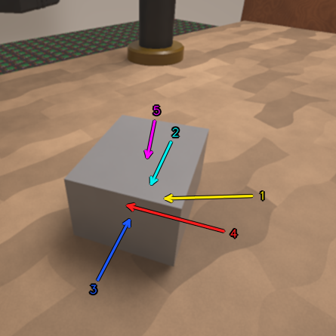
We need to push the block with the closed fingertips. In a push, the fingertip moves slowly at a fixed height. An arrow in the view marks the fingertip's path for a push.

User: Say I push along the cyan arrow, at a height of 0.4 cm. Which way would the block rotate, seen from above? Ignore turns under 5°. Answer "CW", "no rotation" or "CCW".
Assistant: no rotation
